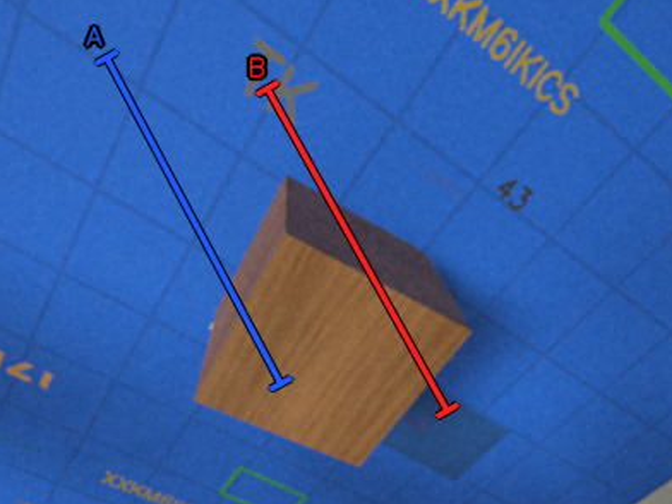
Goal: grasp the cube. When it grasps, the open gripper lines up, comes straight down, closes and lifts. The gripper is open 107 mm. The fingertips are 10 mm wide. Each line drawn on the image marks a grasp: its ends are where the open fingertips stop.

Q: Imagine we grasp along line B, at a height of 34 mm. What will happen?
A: It slips out as the fingers close.
